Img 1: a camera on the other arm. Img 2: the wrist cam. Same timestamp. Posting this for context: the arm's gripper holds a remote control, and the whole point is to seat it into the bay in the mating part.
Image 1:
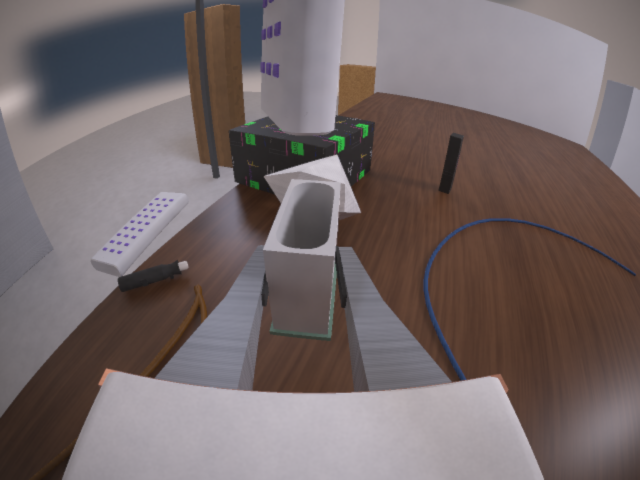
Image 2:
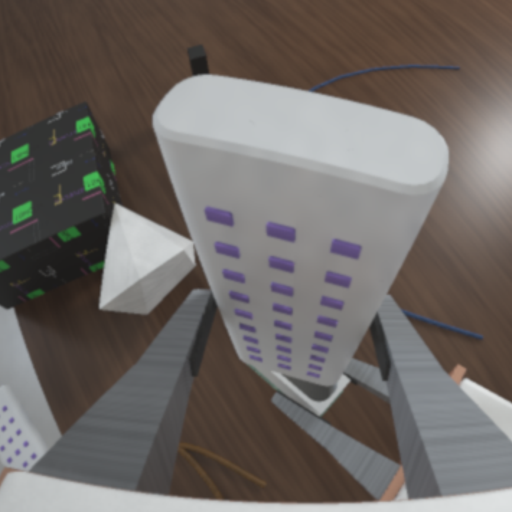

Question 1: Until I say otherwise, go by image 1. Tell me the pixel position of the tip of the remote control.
[292, 118]
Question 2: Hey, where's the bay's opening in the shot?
[308, 209]
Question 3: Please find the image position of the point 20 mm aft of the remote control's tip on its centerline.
[294, 59]
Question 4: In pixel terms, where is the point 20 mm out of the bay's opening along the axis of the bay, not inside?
[309, 161]
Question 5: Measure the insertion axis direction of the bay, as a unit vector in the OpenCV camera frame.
[-0.03, 0.79, 0.61]
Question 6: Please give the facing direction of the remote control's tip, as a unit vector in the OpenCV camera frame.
[-0.06, 0.81, 0.58]
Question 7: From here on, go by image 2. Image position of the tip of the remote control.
[290, 358]
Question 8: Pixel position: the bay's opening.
[296, 363]
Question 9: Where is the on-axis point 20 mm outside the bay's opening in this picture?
[297, 355]
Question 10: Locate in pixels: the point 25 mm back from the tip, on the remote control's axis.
[290, 340]
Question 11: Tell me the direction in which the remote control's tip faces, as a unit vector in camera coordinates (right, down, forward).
[-0.06, 0.42, 0.91]
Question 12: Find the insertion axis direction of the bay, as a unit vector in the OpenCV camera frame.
[-0.07, 0.37, 0.92]
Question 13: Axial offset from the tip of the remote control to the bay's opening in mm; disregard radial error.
36 mm
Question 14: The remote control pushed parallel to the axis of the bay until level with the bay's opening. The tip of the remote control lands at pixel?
[289, 372]
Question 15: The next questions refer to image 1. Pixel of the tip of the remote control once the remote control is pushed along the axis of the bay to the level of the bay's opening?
[293, 209]
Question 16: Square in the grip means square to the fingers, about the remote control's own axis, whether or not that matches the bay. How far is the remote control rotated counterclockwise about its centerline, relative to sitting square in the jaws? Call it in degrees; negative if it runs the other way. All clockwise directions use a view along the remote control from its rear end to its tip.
-15.0
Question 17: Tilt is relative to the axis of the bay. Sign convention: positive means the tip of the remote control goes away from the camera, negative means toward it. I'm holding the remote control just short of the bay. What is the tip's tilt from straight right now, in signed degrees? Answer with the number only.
-1.8
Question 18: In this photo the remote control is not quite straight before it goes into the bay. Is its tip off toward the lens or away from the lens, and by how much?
Toward the lens, 1.8°
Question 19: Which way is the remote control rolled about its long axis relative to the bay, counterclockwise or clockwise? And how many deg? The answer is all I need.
25.1° counterclockwise
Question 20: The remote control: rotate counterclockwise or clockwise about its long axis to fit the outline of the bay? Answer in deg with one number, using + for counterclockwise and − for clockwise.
-25.1
